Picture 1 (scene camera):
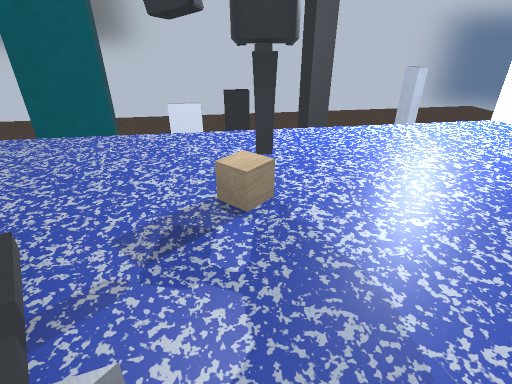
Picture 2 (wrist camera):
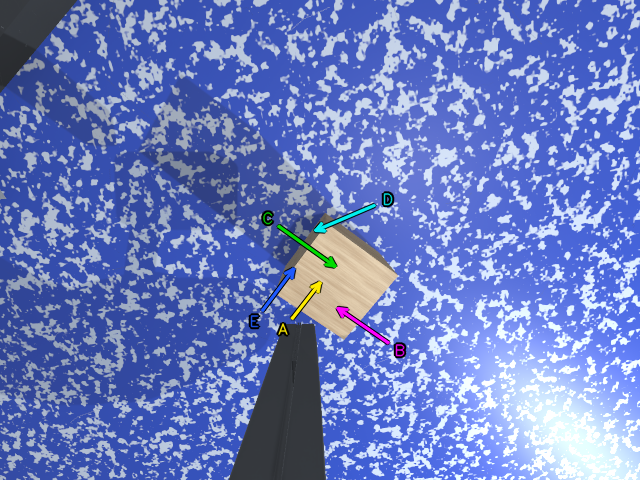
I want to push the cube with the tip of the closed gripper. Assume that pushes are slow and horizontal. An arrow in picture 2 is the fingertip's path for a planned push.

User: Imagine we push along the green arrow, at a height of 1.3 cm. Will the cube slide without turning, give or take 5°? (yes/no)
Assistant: yes
